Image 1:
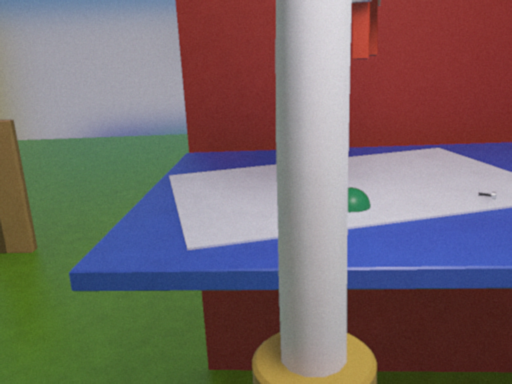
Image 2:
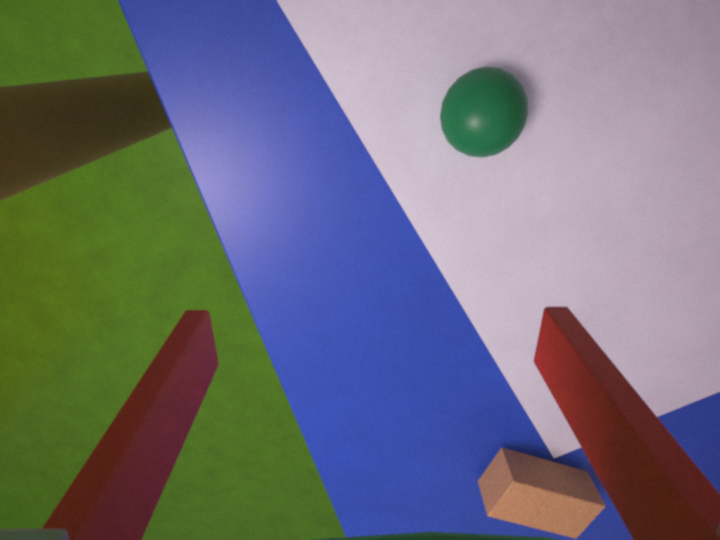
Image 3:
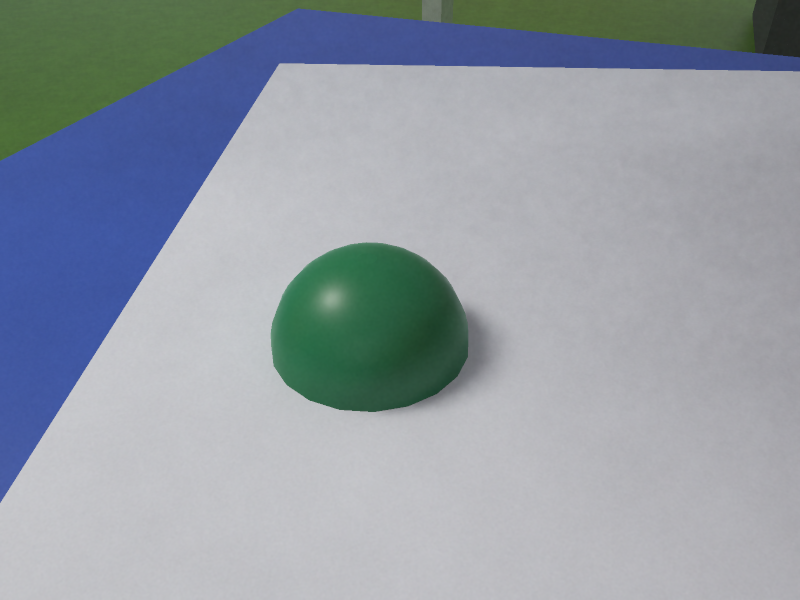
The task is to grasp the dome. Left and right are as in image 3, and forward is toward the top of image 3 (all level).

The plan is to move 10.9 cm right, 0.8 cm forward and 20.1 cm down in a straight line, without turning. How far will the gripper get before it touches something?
All the way
